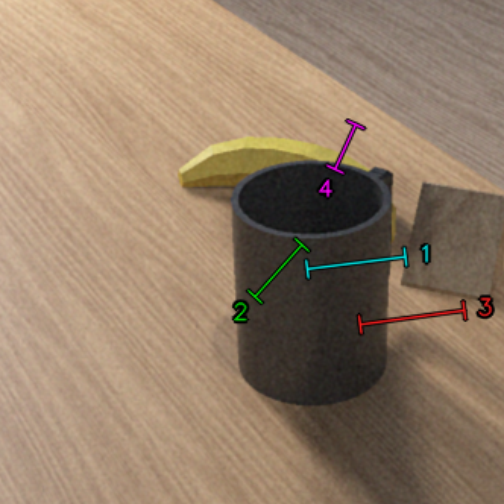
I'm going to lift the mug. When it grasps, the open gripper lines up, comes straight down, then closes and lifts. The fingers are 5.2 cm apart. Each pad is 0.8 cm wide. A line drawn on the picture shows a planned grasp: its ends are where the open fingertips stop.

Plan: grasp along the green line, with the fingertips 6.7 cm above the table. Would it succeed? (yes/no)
yes
